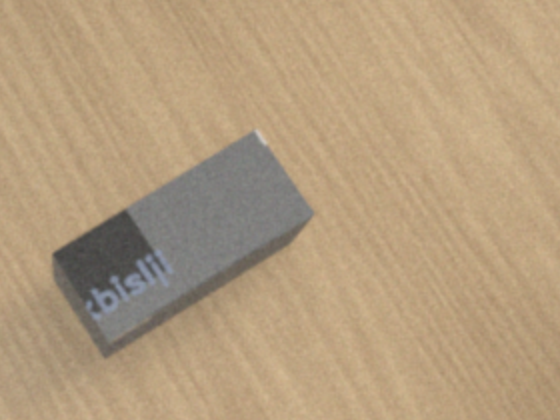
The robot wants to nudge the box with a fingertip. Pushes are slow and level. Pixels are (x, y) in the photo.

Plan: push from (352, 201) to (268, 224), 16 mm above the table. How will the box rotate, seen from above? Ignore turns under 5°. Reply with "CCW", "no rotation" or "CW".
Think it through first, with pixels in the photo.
In the photo, it goes mostly left.
The center of mass is at (177, 248).
The push's line passes through the center of mass.
Pushing left, through the center of mass, slides it with almost no turn.
Answer: no rotation
